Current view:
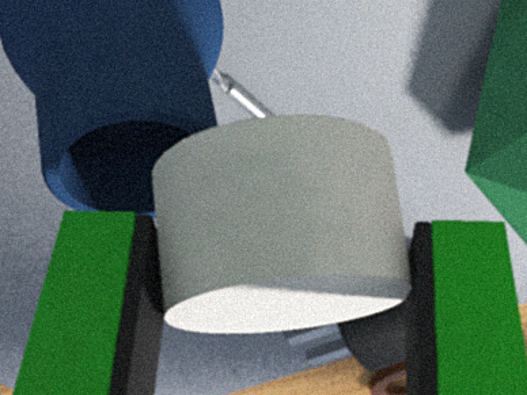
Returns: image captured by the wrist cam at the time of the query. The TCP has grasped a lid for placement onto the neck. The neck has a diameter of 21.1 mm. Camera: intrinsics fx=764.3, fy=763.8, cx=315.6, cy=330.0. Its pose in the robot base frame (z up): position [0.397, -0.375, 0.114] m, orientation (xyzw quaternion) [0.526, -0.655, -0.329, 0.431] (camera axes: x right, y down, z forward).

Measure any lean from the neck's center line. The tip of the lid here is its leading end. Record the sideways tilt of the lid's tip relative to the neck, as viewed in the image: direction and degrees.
Right, 5°
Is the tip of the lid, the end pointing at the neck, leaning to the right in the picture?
Yes
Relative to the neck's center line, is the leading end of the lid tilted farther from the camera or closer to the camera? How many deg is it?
15° closer
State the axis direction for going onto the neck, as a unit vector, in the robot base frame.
[0.00, 0.00, -1.00]
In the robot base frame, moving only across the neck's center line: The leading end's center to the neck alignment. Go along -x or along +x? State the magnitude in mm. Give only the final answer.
1.3 mm -x
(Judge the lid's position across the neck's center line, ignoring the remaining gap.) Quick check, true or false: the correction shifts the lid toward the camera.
False
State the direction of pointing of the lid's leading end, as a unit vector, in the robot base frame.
[0.25, -0.11, -0.96]
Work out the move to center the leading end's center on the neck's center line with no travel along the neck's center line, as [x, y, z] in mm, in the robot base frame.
[-1.3, 15.7, 0.0]
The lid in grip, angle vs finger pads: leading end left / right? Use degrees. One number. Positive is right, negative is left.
-9
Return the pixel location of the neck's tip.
(136, 171)
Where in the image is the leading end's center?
(273, 168)
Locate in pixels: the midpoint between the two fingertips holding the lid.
(285, 243)
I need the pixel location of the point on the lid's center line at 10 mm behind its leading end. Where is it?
(283, 252)
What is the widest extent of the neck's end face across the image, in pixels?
176
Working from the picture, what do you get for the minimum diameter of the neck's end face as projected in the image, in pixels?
109
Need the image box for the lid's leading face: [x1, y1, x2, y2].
[153, 113, 391, 209]
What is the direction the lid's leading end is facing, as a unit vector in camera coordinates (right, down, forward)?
[-0.12, -0.98, 0.17]
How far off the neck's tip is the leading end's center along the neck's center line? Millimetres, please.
5.0 mm
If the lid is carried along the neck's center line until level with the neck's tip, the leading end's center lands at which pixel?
(265, 134)
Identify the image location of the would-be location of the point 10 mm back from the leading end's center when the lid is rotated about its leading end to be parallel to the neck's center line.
(291, 241)
